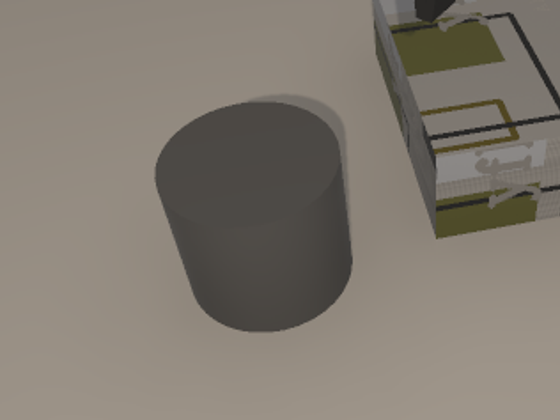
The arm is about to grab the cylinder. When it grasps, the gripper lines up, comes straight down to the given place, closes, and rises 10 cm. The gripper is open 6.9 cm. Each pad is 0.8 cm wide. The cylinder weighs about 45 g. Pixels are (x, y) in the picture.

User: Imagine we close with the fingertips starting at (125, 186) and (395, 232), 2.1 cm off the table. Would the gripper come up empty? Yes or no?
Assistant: No
